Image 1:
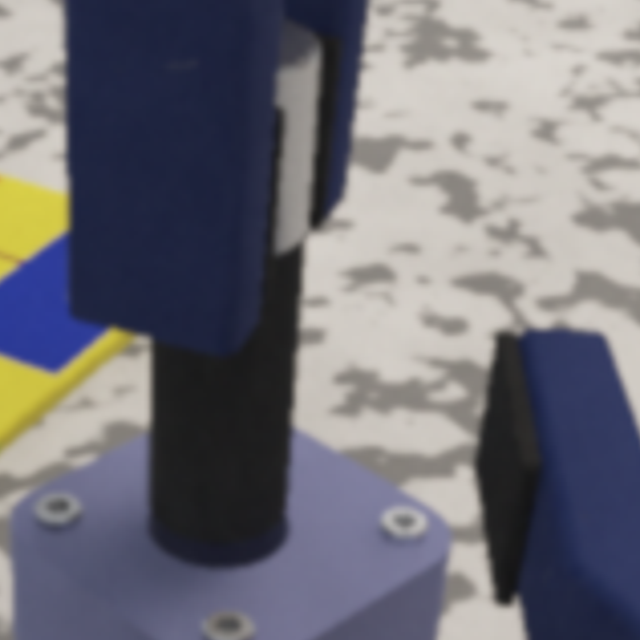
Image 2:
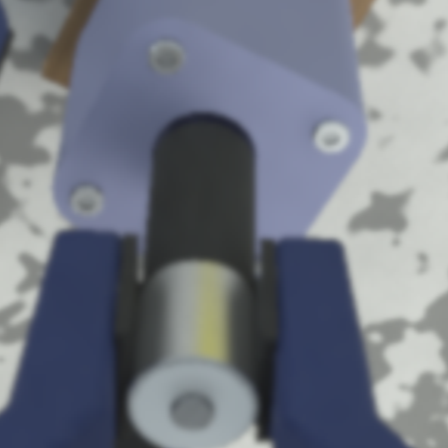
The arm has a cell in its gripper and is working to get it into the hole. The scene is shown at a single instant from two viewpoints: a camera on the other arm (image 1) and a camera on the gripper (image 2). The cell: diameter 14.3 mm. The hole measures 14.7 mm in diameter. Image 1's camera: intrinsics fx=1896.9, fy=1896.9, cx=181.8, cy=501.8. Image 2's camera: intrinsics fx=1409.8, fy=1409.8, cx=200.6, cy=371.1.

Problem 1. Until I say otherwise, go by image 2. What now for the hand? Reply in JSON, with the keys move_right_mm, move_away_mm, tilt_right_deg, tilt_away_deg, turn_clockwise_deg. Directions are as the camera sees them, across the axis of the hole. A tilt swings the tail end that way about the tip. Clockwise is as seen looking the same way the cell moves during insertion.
{"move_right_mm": 0.0, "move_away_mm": 0.2, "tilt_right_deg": 0, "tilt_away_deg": 0, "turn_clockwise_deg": 0}
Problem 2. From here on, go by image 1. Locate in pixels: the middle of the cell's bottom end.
[217, 503]
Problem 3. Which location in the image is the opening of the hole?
[218, 524]
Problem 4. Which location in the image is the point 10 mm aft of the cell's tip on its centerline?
[221, 422]
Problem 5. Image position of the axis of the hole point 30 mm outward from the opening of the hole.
[230, 268]
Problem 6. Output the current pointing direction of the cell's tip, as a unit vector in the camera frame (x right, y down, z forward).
[-0.02, 0.80, 0.60]
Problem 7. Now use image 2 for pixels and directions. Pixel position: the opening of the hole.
[204, 157]
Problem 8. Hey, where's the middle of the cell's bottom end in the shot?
[203, 166]
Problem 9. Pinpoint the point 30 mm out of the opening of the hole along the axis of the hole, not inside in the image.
[200, 287]
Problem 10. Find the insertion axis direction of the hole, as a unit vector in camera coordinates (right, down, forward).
[0.02, -0.64, 0.77]
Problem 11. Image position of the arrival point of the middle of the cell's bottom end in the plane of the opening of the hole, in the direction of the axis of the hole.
[203, 156]
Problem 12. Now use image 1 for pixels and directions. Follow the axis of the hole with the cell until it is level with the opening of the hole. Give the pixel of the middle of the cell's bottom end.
[216, 524]
